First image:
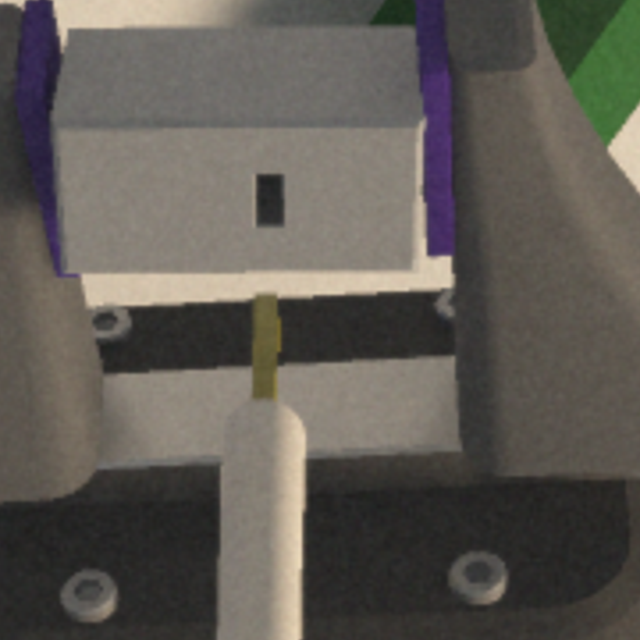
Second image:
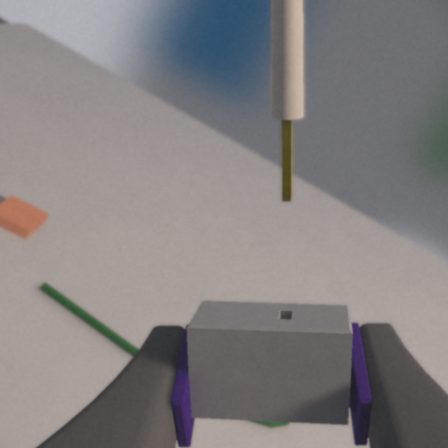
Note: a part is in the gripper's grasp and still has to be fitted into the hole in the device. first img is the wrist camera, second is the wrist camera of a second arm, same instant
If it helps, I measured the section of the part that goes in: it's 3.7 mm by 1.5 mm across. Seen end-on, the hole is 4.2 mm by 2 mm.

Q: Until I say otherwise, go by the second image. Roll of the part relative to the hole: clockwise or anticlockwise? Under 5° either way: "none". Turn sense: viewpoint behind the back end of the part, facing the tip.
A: none
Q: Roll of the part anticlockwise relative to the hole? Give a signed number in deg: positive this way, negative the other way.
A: 0
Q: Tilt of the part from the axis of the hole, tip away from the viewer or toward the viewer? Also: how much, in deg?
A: Away, 5°
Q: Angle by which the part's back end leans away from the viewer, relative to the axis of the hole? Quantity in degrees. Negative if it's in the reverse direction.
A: -5
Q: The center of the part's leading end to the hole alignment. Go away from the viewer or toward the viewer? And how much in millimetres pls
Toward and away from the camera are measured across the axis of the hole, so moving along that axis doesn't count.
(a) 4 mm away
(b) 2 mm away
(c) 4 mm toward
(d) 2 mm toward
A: d
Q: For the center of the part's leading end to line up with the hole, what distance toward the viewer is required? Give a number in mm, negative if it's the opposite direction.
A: 2
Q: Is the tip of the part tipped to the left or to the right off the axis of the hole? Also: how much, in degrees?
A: Right, 1°
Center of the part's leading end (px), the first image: (266, 315)
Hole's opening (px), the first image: (269, 201)
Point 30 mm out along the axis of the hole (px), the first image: (265, 421)
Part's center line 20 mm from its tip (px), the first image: (261, 511)
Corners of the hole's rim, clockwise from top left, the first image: (255, 174), (283, 174), (283, 226), (256, 226)
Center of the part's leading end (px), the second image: (287, 198)
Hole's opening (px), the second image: (285, 314)
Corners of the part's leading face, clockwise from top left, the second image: (283, 195), (292, 195), (291, 201), (281, 201)
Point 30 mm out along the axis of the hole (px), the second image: (287, 134)
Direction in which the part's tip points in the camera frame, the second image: [0.01, 0.92, 0.38]
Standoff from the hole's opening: 20 mm
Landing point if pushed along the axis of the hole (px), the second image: (285, 311)
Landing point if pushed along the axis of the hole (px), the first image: (269, 180)
